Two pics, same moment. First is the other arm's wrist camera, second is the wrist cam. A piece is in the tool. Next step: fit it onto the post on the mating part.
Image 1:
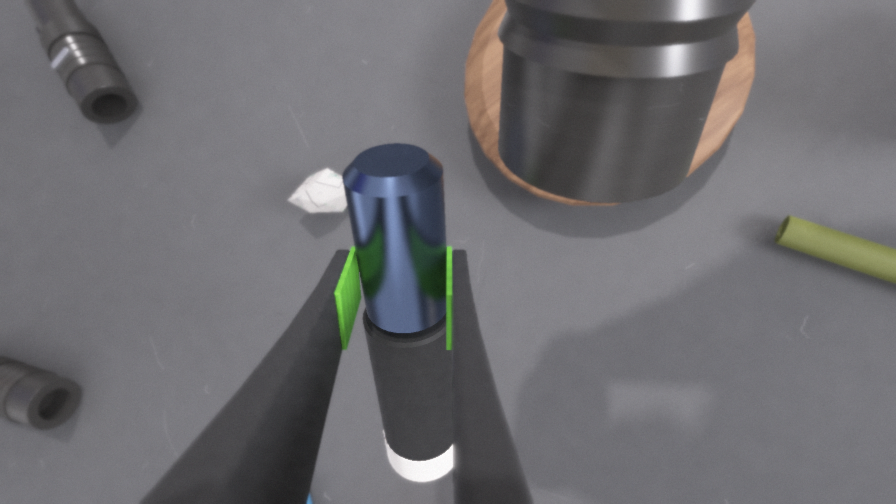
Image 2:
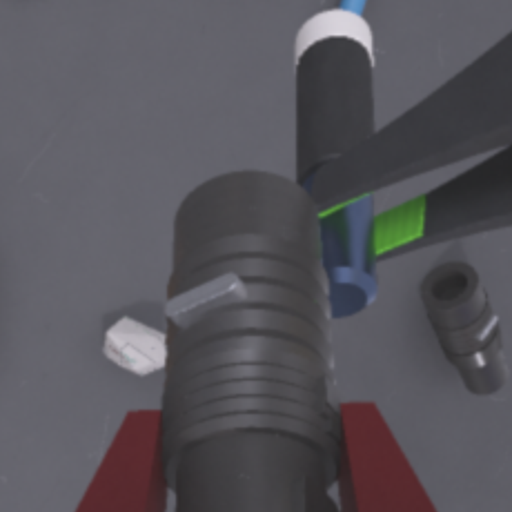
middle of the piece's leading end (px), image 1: [590, 151]
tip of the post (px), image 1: [391, 159]
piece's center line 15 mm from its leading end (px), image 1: [611, 42]
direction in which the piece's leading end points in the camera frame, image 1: [0.02, 0.76, 0.65]
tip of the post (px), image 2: [338, 300]
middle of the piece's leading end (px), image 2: [246, 227]
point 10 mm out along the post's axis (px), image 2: [339, 341]
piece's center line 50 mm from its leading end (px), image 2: [250, 457]
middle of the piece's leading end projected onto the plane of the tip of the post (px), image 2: [246, 223]
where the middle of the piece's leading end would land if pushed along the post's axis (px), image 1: [589, 157]

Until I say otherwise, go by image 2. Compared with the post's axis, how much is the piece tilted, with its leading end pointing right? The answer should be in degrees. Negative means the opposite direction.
-2

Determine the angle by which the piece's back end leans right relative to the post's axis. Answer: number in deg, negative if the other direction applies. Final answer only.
2

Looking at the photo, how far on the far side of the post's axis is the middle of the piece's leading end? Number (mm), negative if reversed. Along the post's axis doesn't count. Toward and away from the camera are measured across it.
-22.8

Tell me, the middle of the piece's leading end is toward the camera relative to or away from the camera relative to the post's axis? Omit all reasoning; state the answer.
toward

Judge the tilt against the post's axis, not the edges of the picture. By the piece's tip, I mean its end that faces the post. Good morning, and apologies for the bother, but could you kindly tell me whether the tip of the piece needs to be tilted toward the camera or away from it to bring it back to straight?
Toward

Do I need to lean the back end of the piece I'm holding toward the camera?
No.
